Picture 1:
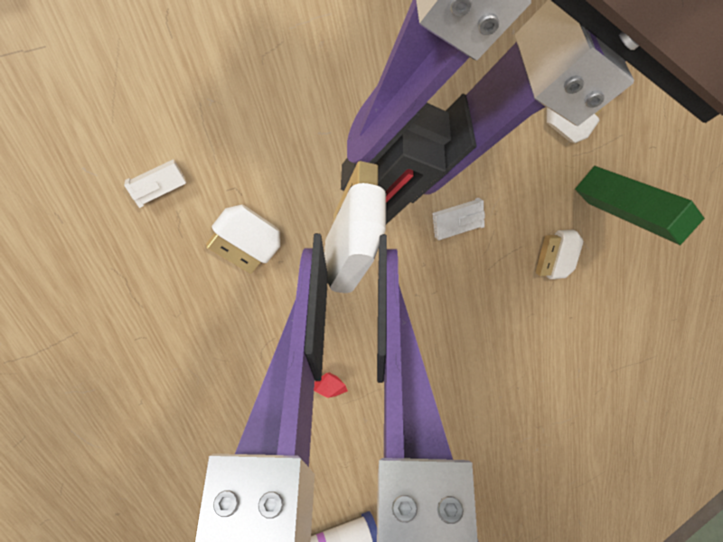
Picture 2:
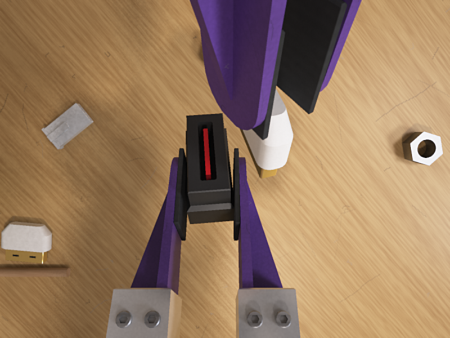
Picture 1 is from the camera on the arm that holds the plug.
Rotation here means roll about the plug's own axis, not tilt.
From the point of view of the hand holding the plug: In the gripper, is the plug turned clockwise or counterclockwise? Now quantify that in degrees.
clockwise, 18 deg
